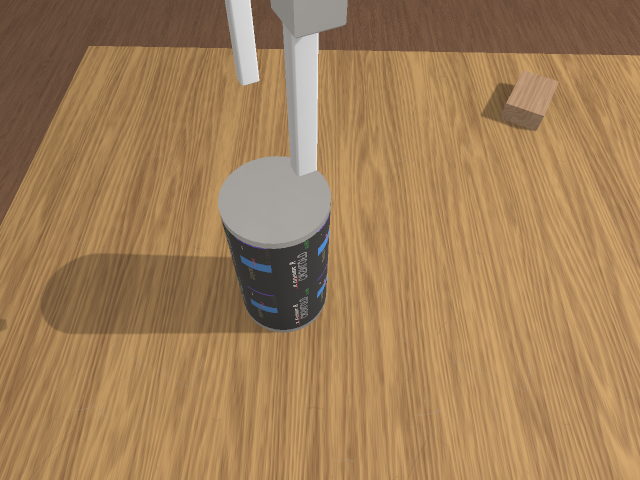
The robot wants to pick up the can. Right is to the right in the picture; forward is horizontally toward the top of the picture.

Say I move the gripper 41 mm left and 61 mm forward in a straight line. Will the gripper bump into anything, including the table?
No.
